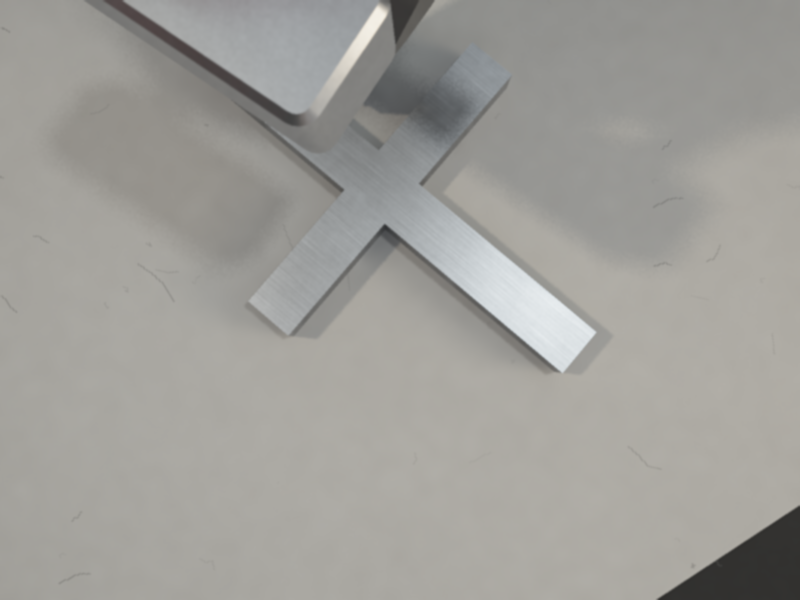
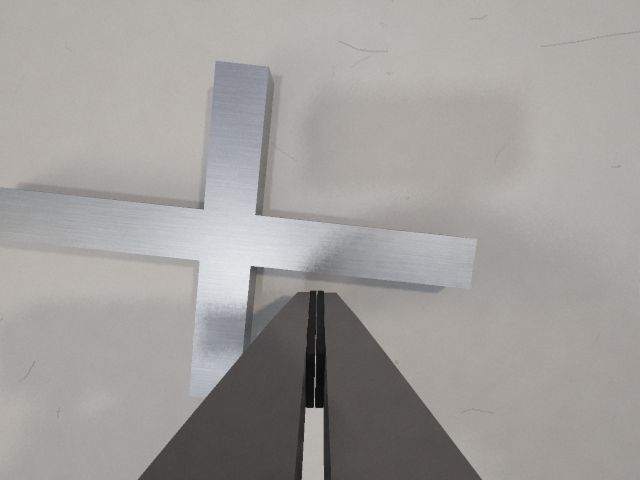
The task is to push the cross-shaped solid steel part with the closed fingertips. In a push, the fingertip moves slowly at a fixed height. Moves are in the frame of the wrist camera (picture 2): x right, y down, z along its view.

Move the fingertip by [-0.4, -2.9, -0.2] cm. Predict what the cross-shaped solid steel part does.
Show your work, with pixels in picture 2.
The push goes from [316, 312] to [304, 225].
In picture 2, it goes mostly up.
The center of mass is at [232, 236].
The push's line passes right of the center of mass.
Pushing up, right of the center of mass, turns it counterclockwise.
Answer: It slides, and turns counterclockwise by about 15° (seen from above).
